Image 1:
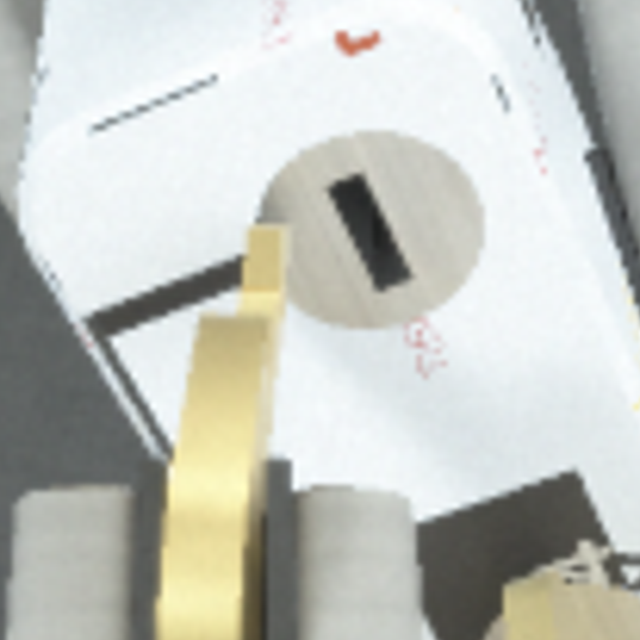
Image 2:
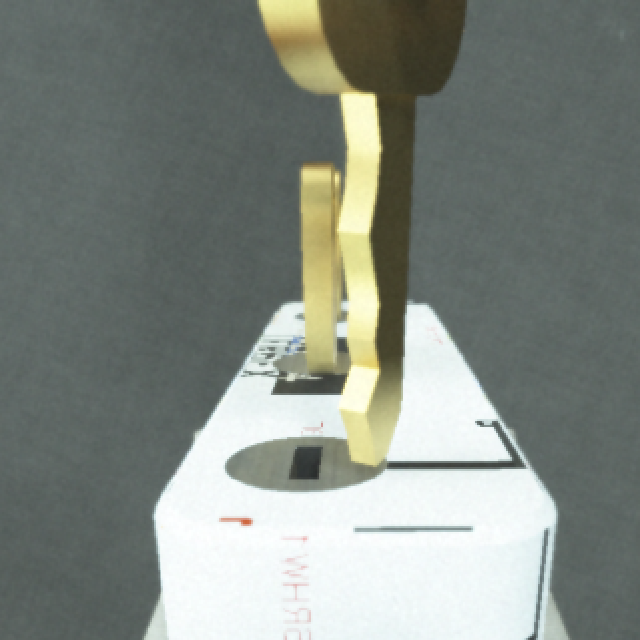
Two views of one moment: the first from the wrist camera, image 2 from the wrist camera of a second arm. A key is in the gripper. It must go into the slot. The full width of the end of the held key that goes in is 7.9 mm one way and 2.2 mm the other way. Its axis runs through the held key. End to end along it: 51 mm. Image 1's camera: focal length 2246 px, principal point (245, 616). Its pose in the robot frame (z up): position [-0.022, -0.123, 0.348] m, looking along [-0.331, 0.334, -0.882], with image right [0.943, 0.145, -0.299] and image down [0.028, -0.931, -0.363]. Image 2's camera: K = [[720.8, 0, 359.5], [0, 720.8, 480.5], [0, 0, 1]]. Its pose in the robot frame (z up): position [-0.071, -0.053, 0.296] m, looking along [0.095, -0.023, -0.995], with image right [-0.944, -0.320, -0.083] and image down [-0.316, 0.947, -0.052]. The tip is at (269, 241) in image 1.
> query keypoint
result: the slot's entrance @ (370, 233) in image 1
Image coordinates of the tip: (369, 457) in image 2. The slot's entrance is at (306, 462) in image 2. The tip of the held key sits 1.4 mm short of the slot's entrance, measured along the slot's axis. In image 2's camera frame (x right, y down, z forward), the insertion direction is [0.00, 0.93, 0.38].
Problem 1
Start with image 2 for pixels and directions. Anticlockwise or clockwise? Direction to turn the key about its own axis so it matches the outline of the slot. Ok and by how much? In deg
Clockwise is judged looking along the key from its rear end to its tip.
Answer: Anticlockwise, 25.1°
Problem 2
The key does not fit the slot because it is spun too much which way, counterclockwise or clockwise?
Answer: clockwise
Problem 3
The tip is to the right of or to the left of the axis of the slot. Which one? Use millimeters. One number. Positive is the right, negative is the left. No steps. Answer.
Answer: 5
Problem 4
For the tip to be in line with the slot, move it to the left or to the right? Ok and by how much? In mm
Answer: Left, 5 mm
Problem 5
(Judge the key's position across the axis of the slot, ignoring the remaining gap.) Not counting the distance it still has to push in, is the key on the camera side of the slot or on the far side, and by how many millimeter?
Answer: On the camera side, 3 mm.
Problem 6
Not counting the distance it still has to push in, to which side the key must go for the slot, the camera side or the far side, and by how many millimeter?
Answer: To the far side, 3 mm.
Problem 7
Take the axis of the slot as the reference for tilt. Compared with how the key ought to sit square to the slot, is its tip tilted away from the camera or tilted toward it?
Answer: Away from the camera
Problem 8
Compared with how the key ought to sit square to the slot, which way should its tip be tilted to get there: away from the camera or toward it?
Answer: Toward it
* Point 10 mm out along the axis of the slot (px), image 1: (375, 327)
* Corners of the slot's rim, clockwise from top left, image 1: (324, 185), (362, 170), (414, 278), (377, 292)
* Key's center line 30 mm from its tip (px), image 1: (233, 522)
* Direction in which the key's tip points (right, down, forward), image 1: [0.07, -0.59, 0.80]
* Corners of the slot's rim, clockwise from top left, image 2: (295, 446), (322, 446), (318, 479), (288, 480)
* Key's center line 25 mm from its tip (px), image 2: (378, 114)
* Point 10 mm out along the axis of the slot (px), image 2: (302, 346)
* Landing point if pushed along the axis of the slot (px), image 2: (369, 473)
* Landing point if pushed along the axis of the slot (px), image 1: (269, 228)
